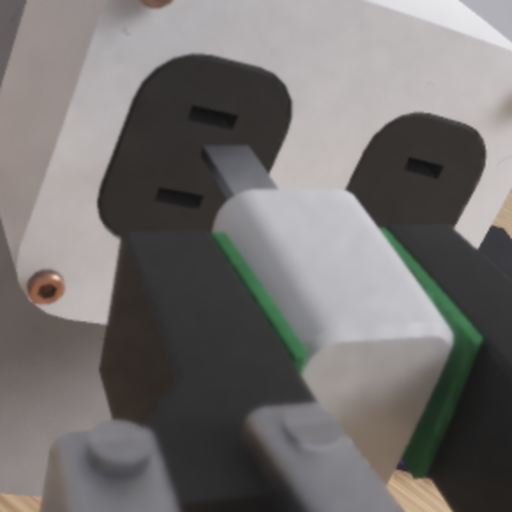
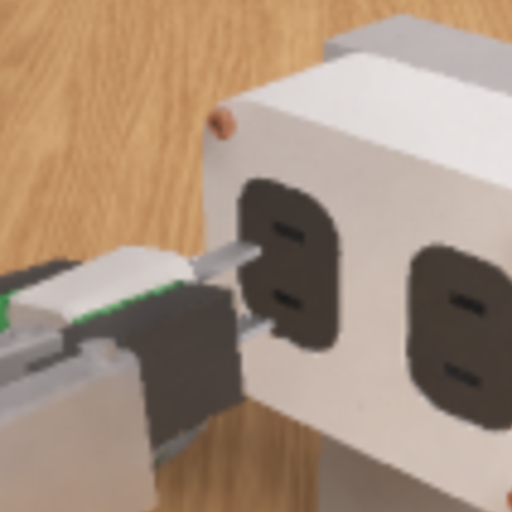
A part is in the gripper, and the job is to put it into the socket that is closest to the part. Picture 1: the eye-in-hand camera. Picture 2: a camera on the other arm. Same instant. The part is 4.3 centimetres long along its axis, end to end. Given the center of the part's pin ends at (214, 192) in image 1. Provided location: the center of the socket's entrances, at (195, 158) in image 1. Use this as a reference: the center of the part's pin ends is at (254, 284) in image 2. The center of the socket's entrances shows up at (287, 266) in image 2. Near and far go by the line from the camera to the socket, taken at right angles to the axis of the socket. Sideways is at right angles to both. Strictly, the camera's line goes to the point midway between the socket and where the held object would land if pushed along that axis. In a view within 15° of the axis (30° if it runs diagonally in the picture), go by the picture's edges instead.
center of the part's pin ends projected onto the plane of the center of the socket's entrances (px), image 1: (194, 160)
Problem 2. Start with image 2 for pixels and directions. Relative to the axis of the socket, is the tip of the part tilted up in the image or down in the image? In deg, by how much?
0°
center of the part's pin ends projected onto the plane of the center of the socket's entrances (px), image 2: (287, 268)
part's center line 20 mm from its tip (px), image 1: (270, 289)
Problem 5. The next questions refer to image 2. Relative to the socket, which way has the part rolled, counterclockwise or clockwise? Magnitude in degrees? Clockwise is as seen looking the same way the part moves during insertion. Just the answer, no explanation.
12° counterclockwise
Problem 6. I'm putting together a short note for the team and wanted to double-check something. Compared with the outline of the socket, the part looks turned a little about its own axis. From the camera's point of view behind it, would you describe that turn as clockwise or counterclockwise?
Counterclockwise
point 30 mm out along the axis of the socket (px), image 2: (155, 330)
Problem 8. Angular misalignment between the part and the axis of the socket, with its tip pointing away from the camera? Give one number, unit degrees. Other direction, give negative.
0
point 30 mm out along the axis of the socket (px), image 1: (278, 298)
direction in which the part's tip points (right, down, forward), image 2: [0.66, -0.33, 0.67]
